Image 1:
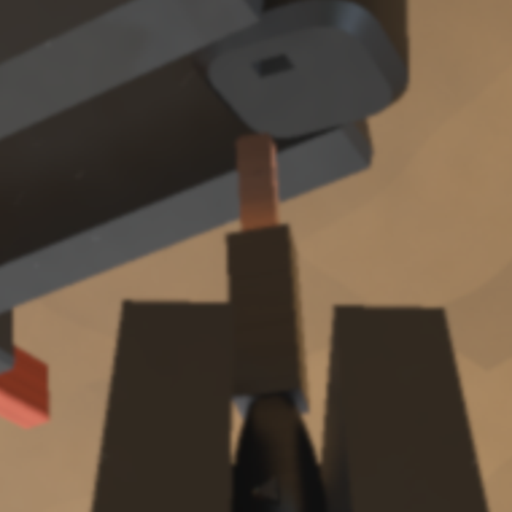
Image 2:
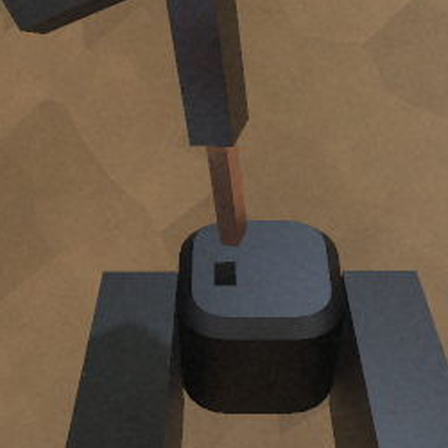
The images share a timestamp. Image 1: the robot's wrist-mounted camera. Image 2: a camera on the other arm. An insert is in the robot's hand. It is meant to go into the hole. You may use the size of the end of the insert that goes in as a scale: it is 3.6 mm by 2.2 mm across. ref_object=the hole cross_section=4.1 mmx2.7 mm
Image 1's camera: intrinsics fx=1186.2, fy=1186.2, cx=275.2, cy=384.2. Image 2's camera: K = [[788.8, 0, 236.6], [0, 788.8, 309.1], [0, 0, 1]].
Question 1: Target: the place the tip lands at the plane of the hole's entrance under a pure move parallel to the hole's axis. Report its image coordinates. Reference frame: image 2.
x=234, y=287
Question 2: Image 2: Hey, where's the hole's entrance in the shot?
x=225, y=273
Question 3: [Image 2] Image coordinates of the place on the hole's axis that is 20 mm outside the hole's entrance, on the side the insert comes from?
x=224, y=135
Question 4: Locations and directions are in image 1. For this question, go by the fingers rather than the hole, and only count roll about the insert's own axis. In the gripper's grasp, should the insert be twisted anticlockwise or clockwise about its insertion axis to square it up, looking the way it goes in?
Clockwise
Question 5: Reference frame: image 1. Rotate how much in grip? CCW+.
-13°
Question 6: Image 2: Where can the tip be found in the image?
x=234, y=238
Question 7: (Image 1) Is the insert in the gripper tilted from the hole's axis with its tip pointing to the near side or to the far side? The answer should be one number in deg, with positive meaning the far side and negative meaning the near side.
10
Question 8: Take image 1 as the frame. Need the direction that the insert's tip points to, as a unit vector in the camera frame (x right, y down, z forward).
[-0.06, -0.85, 0.52]
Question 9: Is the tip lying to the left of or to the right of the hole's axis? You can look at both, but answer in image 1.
left
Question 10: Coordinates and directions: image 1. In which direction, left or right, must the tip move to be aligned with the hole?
right
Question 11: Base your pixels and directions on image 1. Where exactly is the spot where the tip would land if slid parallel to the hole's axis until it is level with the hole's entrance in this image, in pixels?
x=257, y=77
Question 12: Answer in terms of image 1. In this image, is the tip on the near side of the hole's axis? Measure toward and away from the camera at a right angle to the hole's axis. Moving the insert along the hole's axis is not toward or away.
no
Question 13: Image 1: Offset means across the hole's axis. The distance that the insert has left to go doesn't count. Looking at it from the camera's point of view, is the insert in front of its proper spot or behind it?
behind
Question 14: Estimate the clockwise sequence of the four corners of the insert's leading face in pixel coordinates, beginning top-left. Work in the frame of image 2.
x=230, y=231, x=245, y=232, x=238, y=246, x=223, y=245
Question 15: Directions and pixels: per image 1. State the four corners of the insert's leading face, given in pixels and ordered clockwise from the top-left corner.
x=239, y=137, x=267, y=132, x=270, y=143, x=243, y=148
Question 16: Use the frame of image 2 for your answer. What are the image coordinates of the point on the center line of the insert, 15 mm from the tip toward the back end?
x=217, y=115
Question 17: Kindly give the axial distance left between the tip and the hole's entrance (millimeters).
7.7
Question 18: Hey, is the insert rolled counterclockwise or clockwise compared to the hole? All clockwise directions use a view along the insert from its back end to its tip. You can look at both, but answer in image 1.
clockwise
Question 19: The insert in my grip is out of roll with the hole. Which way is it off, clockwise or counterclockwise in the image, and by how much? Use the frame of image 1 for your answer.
Clockwise, by 15°.
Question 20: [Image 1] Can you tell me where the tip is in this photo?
x=255, y=140
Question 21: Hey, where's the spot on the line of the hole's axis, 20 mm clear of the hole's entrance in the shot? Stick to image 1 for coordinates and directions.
x=267, y=236
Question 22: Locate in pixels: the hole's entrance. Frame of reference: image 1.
x=272, y=65
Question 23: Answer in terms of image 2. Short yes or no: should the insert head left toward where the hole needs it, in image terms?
Yes
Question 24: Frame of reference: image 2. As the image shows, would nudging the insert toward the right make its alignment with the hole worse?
Yes
